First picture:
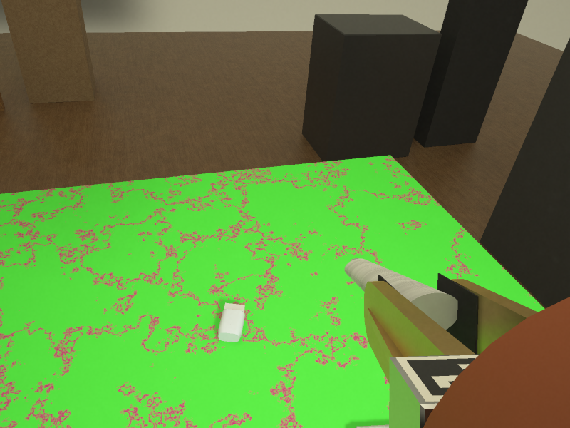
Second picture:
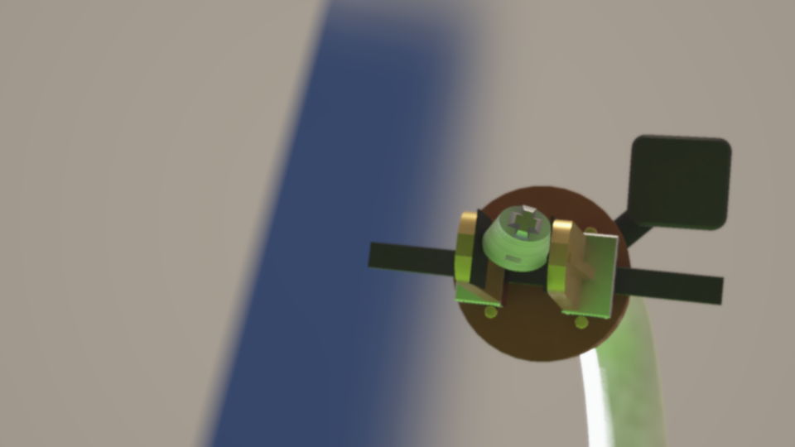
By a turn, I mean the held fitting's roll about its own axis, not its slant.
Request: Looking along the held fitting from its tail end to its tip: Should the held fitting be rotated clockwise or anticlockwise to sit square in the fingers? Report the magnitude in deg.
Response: clockwise, 9°
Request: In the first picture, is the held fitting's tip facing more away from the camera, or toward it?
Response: away
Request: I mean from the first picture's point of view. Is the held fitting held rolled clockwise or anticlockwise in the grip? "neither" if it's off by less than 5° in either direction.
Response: anticlockwise
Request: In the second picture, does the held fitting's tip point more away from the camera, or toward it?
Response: toward
